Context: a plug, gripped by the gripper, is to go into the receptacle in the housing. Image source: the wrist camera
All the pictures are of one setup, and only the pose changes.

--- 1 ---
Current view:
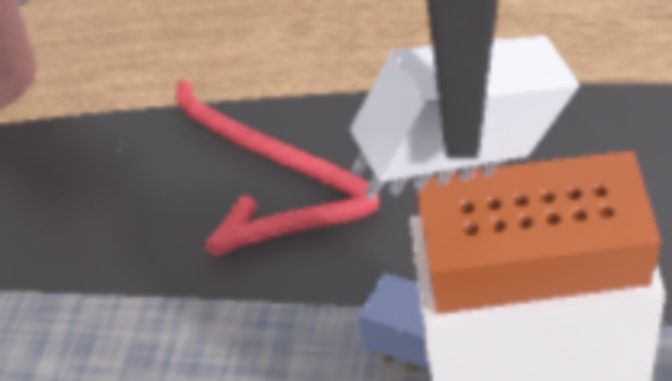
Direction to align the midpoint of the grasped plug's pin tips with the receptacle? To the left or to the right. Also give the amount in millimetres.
right, 20.1 mm

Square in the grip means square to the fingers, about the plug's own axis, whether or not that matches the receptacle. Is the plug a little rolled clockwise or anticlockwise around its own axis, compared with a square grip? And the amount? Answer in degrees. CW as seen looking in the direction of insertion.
anticlockwise, 28°
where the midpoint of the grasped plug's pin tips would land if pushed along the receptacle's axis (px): [428, 212]

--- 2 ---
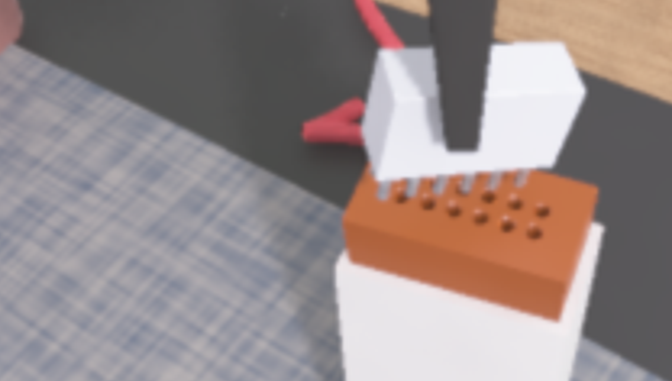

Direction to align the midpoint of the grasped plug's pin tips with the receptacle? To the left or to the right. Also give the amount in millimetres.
right, 4.2 mm

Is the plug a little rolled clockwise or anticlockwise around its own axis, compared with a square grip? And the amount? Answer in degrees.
anticlockwise, 16°
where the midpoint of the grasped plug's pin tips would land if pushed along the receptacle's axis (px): [448, 203]

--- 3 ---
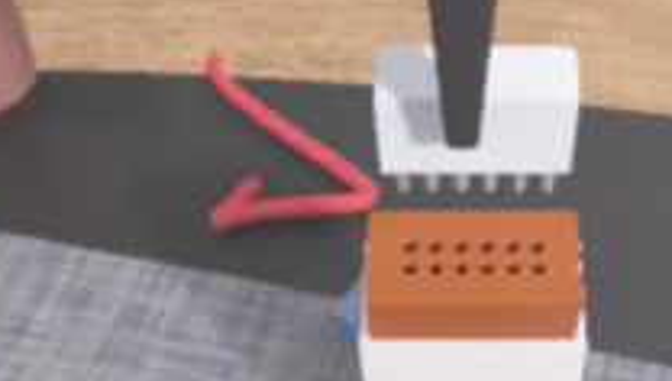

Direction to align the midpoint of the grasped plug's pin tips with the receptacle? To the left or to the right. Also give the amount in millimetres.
0.0 mm

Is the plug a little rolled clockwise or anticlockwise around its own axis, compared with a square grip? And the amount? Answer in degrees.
0°
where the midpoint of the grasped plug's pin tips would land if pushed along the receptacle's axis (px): [473, 256]

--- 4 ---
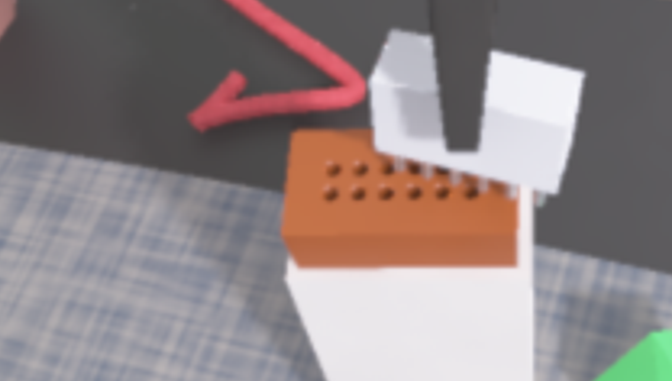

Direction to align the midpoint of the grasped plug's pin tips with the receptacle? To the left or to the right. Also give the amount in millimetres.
left, 12.9 mm

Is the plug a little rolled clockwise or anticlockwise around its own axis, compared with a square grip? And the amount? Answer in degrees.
clockwise, 16°
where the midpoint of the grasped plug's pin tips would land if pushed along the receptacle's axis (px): [473, 179]
